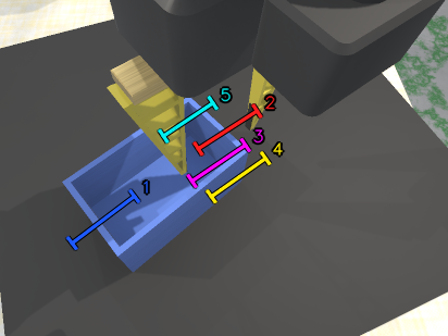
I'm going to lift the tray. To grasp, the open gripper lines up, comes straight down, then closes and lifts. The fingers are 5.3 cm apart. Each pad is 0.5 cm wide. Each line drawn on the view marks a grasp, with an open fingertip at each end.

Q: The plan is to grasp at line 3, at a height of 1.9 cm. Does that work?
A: Yes
